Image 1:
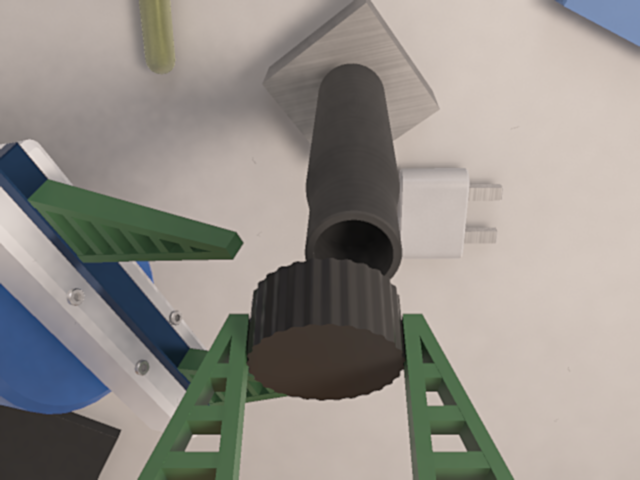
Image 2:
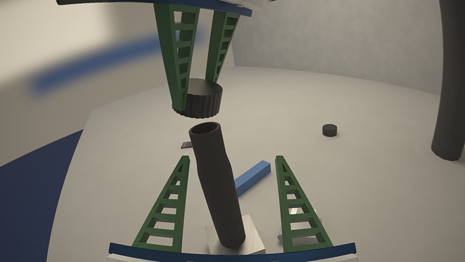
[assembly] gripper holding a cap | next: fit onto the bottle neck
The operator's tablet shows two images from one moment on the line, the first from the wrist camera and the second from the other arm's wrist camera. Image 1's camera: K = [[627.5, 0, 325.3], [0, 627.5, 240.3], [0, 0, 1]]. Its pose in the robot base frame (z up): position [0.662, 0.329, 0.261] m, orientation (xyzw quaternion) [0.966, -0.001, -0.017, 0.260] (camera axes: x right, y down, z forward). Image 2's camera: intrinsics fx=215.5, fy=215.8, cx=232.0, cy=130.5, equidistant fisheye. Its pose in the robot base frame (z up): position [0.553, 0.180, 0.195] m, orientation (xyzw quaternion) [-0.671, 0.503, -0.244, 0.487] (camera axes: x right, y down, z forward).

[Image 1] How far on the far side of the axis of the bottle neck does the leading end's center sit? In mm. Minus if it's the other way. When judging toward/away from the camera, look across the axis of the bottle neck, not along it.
1

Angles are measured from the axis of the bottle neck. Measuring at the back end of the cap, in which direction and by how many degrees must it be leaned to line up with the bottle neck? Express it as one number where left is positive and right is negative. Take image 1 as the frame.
+2°

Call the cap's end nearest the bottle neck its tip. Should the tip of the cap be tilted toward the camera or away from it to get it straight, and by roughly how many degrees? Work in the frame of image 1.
Away from the camera, 20°

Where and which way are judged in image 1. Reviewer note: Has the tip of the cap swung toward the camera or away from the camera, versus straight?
The tip has swung 20° toward the camera.

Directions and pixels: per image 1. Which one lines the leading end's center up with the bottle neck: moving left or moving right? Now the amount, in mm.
6 mm right
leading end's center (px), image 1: [325, 303]
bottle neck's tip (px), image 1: [353, 255]
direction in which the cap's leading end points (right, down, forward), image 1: [0.00, -0.77, 0.64]
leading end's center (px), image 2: [195, 107]
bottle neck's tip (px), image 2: [204, 128]
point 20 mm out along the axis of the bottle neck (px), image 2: [197, 99]
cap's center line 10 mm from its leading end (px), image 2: [197, 92]
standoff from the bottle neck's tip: 17 mm
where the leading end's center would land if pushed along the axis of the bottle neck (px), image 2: [201, 131]
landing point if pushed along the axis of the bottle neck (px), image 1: [328, 258]

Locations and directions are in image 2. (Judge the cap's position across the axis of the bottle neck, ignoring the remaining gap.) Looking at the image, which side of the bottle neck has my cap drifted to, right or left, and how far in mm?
Left, 2 mm

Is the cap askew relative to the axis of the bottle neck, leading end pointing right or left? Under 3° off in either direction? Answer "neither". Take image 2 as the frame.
left
